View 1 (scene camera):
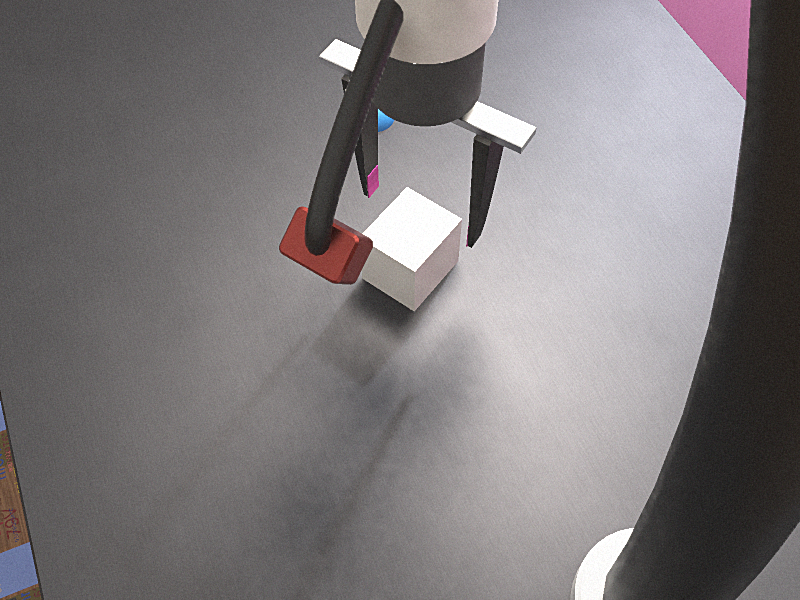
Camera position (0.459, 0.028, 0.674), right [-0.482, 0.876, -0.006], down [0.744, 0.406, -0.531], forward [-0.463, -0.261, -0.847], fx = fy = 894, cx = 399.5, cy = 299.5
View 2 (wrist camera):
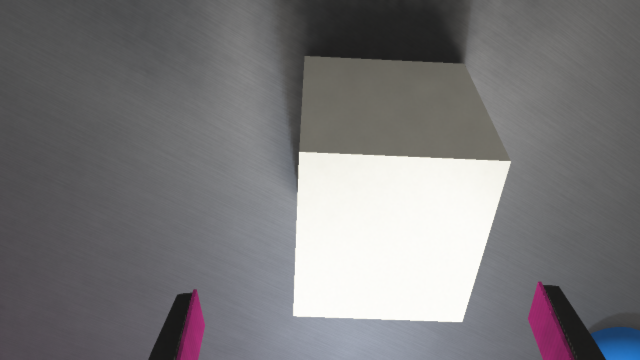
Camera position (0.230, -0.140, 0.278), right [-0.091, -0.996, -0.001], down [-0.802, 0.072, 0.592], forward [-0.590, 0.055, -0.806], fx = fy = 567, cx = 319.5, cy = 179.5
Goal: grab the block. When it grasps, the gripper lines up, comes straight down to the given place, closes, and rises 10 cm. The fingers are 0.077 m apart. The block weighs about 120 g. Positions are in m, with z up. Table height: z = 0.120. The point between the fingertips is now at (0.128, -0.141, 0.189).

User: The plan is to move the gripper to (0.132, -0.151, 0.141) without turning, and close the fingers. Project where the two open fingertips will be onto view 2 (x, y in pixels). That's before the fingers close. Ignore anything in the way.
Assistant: (259, 171) and (520, 164)

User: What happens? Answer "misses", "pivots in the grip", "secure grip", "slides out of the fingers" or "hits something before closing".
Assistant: secure grip

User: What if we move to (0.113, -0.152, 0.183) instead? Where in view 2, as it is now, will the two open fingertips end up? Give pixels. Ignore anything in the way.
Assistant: (258, 324) and (561, 318)

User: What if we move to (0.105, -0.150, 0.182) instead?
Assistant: (255, 344) and (546, 338)

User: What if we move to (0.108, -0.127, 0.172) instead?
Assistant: (176, 309) and (452, 303)

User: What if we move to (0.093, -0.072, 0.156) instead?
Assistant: (31, 313) and (268, 308)

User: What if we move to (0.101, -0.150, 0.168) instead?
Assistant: (261, 312) and (528, 307)
